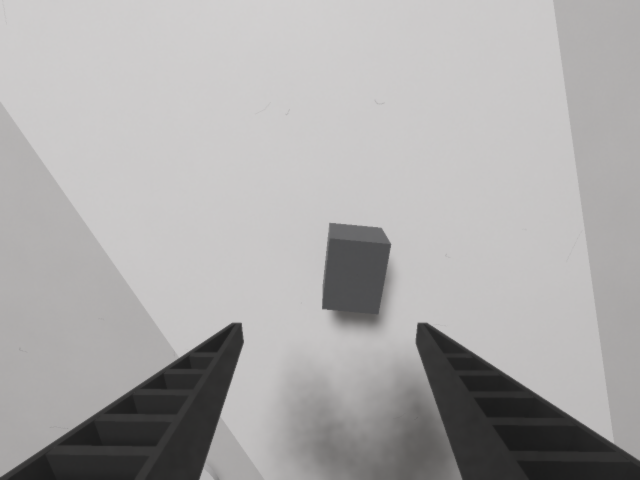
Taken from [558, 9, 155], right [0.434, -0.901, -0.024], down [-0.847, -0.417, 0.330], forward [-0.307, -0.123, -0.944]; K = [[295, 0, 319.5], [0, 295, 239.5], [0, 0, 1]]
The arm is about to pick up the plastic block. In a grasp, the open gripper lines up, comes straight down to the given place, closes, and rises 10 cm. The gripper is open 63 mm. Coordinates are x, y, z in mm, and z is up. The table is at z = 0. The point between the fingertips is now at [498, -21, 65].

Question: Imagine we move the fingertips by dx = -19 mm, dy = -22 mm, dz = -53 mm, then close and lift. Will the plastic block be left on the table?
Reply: Yes

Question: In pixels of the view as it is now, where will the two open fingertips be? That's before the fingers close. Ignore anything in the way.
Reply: [292, 313] and [404, 313]

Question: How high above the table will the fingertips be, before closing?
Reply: 11 mm

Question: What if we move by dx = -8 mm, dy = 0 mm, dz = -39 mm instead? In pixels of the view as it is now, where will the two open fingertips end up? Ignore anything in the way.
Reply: [258, 296] and [384, 296]

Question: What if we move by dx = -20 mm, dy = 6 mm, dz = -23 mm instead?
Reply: [228, 330] and [367, 330]

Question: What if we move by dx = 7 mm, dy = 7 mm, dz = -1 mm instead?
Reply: [231, 309] and [408, 309]

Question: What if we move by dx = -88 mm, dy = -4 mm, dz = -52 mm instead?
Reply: [221, 389] and [322, 390]

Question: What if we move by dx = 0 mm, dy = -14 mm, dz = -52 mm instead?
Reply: [292, 282] and [411, 281]

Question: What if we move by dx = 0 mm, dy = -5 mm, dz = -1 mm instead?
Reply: [256, 336] and [428, 337]

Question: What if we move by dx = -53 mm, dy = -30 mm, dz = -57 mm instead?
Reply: [282, 356] and [385, 356]
